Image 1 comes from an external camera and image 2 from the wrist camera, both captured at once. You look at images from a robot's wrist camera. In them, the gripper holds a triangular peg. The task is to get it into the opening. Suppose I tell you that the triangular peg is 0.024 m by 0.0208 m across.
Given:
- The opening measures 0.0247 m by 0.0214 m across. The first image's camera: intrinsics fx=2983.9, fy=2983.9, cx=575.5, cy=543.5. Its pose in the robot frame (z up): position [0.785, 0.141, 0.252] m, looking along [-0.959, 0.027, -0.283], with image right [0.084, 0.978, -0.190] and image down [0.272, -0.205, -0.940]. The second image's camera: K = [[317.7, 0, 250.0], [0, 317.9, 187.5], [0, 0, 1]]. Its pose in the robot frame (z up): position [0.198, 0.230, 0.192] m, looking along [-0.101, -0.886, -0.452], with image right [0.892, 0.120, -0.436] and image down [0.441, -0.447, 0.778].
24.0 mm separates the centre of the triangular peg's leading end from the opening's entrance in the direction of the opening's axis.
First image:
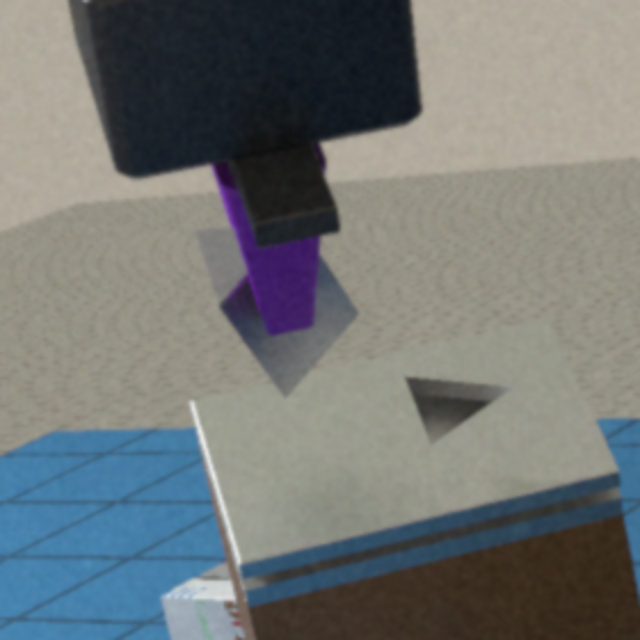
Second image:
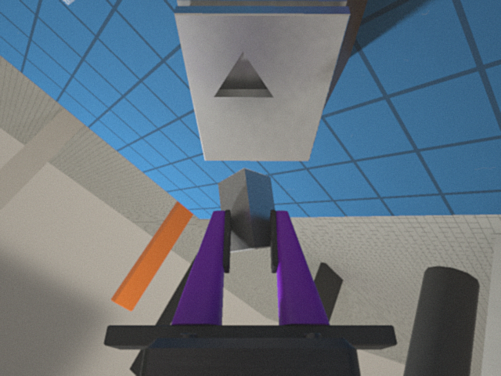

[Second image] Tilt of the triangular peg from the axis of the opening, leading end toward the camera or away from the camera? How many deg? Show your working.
If it were straight, the triangular peg would be seen about 58° from end-on
It's seen about 76° from end-on
Its rear end leans 76 - 58 = 18° away from the camera, so its leading end points toward the camera
Final answer: toward, 18°
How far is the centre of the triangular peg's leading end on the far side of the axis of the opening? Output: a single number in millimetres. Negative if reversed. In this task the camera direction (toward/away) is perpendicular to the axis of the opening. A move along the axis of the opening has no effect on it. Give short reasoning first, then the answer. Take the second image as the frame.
The second image: leading end at [244, 175], opening at [243, 83]
The first image: leading end at [301, 345], opening at [449, 402]
Let g be the gap along the axis, d the offset away from the second image's camera, and s the offset to the right in the second image
s ≈ 0.8 mm
In the second image it looks 37.6 mm out along the axis: 0.67 g + 0.75 d = 37.6
In the first image it looks -28.6 mm across the axis (right is positive): -0.99 d + 0.13 s = -28.6
Solving: g = 23.7 mm, d = 29.0 mm
Final answer: 29.0
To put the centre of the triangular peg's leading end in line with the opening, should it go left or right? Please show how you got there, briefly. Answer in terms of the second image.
Leading end at [244, 175], opening at [243, 83]
Gap along the axis ≈ 24.0 mm
Pushed straight in, it lands at [244, 132]
Its miss has a component of 1.9 px right
Scale that way ≈ 2.33 px/mm
Offset = 1.9 / 2.33 = 0.8 mm
Final answer: left
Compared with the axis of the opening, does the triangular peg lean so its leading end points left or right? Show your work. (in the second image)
Leading end at [244, 175]
30 mm back along its center line: [253, 245]
If it were straight, that would be at [243, 241]
The difference has a component of 10.1 px right
At about 2.51 px/mm, that's 10.1 / 2.51 = 4.0 mm
Its rear end leans asin(4.0 / 30) = 8° that way, so its leading end points left
Final answer: left
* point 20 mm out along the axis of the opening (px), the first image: [439, 328]
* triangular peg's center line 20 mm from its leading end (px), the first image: [260, 287]
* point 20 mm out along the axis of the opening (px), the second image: [242, 122]
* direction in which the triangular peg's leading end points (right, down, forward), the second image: [-0.13, -0.97, 0.20]
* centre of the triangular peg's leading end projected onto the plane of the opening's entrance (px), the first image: [317, 434]
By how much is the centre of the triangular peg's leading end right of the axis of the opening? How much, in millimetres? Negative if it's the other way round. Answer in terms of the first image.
-28.7
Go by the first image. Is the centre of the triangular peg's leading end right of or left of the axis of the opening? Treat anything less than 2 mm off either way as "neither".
left
